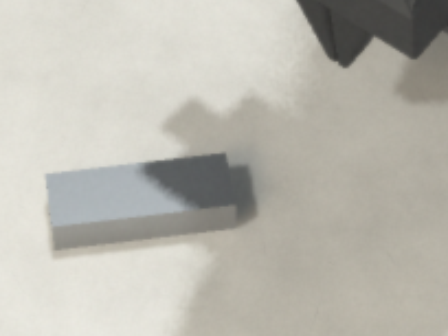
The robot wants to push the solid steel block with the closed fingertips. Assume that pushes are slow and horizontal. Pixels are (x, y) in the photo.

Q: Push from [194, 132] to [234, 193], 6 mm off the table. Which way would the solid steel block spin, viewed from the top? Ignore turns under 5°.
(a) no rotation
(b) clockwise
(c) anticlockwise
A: b
